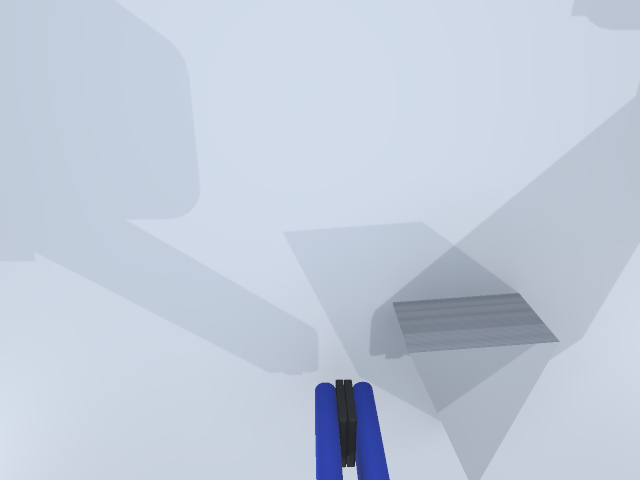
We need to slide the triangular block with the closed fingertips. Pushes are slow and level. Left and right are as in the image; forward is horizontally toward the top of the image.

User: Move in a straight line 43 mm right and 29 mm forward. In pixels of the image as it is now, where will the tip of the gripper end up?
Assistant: (499, 316)

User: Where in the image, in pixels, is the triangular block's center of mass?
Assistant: (465, 369)

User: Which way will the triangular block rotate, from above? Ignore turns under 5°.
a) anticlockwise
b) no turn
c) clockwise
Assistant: c
